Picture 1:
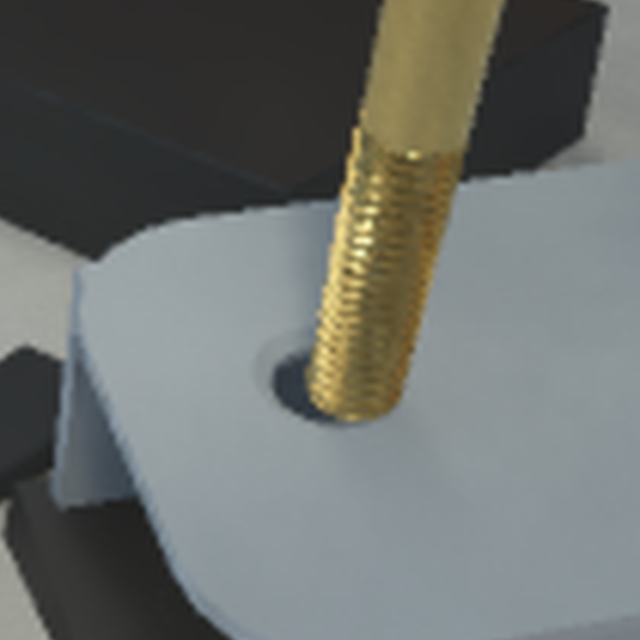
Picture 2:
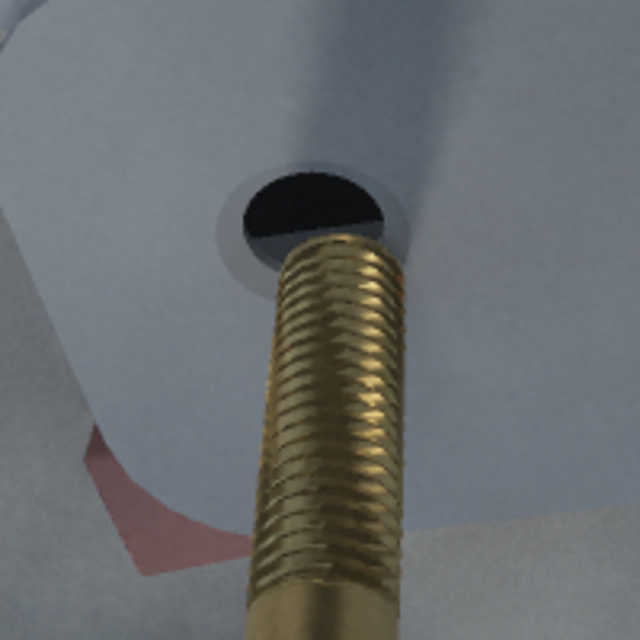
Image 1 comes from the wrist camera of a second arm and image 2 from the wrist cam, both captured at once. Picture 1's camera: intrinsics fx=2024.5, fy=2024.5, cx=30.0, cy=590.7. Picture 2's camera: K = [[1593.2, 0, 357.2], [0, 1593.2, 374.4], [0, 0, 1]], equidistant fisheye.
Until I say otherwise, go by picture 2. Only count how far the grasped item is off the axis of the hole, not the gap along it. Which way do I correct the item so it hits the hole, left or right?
left
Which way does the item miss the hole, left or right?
right
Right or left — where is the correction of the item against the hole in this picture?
Left
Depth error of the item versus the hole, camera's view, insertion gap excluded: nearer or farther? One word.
farther
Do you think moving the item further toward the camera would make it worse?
No
